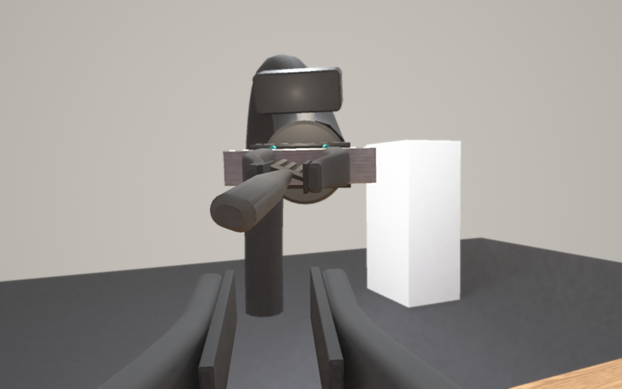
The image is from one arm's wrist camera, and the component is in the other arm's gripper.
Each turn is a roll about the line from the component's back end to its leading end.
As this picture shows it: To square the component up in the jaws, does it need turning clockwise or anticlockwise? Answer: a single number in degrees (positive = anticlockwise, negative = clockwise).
19
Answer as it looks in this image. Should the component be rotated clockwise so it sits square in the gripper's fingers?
No
